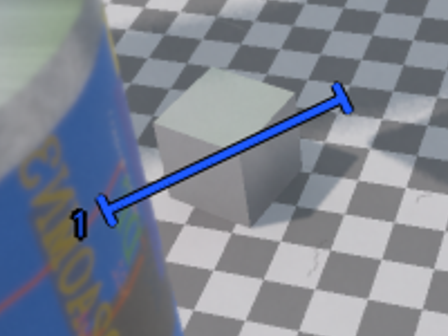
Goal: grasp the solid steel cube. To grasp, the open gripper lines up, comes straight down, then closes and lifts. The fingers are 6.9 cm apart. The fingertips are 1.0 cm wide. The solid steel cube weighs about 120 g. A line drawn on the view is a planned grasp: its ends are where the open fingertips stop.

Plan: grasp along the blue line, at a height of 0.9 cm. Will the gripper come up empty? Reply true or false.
false
